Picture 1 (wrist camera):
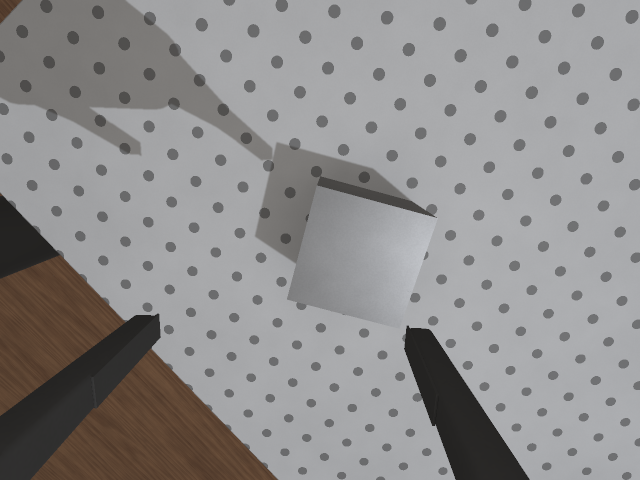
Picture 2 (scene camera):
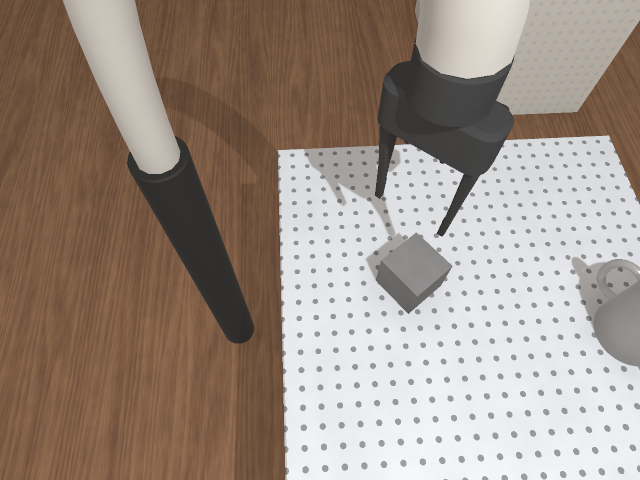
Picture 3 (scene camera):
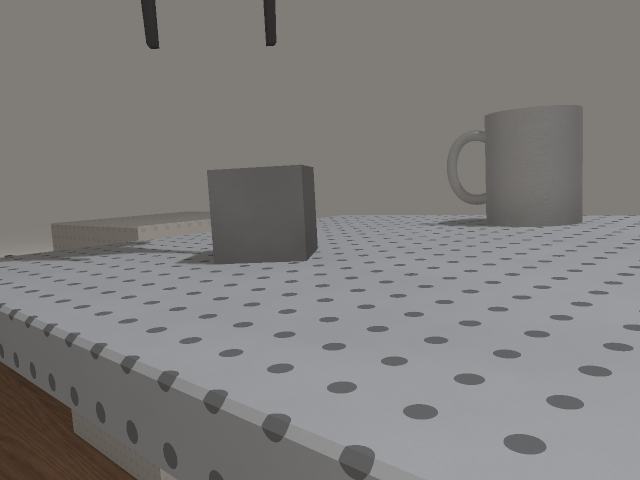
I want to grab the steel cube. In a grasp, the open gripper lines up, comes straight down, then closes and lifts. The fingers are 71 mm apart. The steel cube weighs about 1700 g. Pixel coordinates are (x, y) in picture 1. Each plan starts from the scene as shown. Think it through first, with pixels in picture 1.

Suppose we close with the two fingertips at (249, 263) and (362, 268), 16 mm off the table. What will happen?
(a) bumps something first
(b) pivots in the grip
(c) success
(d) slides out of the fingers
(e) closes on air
Way in: a finger hits the steel cube at (370, 288).
Answer: a

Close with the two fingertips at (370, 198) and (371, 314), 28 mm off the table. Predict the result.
Way in: a finger hits the steel cube at (369, 206).
Answer: A finger hits the steel cube on the way in.
